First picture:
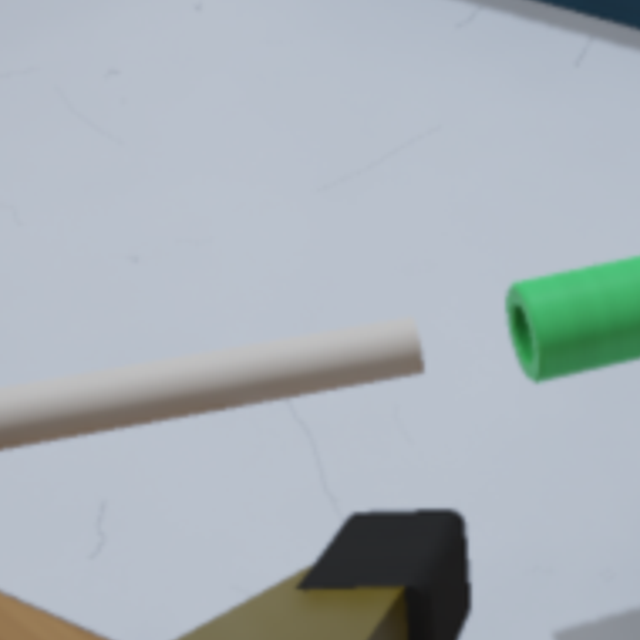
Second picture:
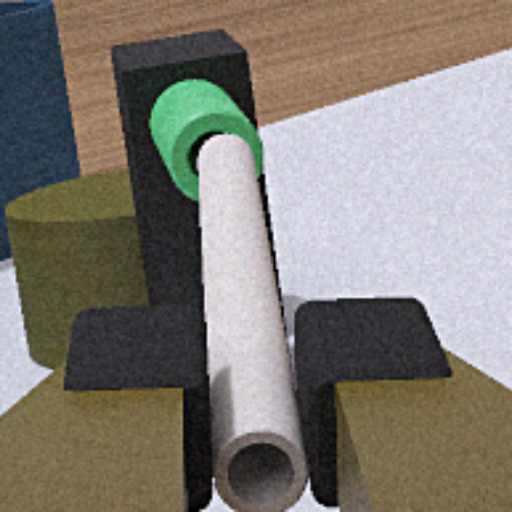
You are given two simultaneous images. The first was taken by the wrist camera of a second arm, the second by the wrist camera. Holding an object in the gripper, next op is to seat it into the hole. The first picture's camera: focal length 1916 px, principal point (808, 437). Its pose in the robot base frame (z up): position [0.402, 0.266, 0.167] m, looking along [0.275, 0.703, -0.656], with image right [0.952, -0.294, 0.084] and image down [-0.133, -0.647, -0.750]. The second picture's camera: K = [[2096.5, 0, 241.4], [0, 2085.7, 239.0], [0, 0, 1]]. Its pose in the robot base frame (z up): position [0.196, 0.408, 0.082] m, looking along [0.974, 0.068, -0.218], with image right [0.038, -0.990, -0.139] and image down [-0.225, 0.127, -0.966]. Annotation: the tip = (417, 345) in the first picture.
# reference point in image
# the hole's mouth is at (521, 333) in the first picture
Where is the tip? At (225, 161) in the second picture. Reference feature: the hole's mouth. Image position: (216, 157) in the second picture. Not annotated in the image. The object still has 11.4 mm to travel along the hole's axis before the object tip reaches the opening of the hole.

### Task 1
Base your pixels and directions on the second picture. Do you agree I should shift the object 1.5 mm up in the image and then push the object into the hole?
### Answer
No. That move goes the wrong way. Swing the object's tail end 5.1 deg right, pivoting on its tip. Shift the object 1.5 mm down in the image. Then push it straight in.
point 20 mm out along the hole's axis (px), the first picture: (336, 375)
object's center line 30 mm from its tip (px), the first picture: (115, 398)
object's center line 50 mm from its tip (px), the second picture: (238, 277)
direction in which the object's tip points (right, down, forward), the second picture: [-0.03, -0.24, 0.97]
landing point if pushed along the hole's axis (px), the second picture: (214, 144)
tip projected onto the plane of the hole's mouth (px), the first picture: (521, 322)
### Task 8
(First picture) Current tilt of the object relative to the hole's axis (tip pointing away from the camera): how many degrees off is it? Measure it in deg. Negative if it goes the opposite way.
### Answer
-4.9
